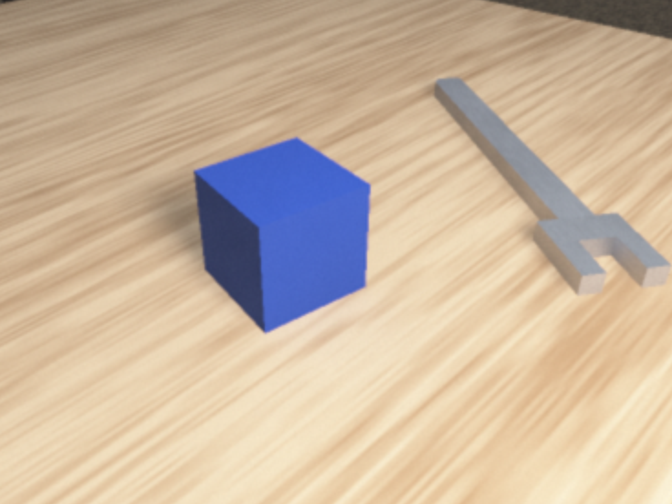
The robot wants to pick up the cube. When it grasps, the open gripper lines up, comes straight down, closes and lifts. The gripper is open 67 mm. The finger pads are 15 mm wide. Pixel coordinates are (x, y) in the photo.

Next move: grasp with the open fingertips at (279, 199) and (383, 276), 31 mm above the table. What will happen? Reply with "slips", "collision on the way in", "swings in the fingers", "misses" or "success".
collision on the way in
